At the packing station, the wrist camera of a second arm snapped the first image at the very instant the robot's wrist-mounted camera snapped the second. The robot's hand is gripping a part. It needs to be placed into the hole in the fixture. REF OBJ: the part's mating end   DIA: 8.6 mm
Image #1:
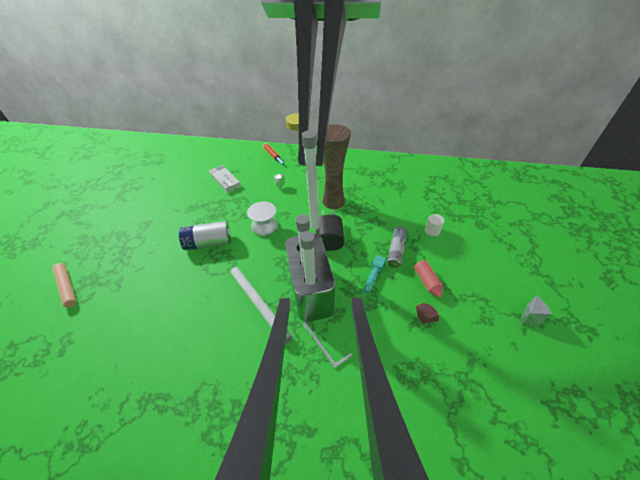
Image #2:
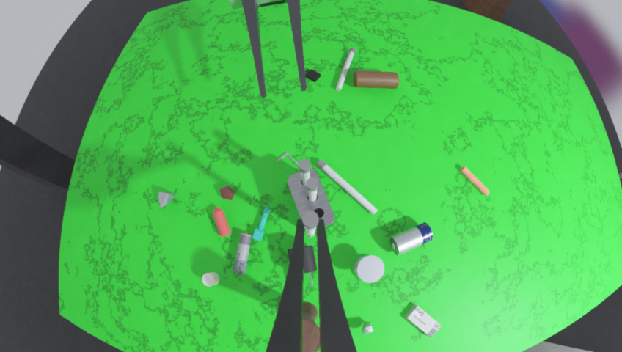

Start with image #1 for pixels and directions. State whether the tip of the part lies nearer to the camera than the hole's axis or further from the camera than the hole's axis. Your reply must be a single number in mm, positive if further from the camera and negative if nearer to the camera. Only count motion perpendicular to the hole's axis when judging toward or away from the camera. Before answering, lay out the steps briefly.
Tip at [315, 226], hole at [302, 247]
Gap along the axis ≈ 6.2 mm
Pushed straight in, it lands at [315, 231]
Its miss has a component of 15.2 px further from the camera
Scale that way ≈ 0.77 px/mm
Offset = 15.2 / 0.77 = 19.7 mm
Answer: +19.7
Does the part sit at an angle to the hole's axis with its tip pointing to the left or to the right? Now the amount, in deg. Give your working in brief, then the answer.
Tip at [315, 226]
50 mm back along its center line: [312, 185]
If it were straight, that would be at [313, 185]
The difference has a component of 0.9 px to the left
At about 1.18 px/mm, that's 0.9 / 1.18 = 0.8 mm
Its tail end leans asin(0.8 / 50) = 1° that way, so its tip points to the right
Answer: right, 1°
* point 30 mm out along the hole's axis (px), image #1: [300, 224]
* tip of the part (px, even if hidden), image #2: [310, 233]
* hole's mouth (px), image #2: [318, 213]
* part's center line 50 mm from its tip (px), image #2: [310, 227]
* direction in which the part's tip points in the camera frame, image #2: [0.00, 0.32, 0.95]
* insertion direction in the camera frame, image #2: [0.01, 0.31, 0.95]
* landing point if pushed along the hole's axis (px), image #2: [310, 233]
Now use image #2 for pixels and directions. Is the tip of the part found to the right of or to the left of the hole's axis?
left
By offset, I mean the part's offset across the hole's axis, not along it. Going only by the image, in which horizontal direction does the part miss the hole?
Leftward
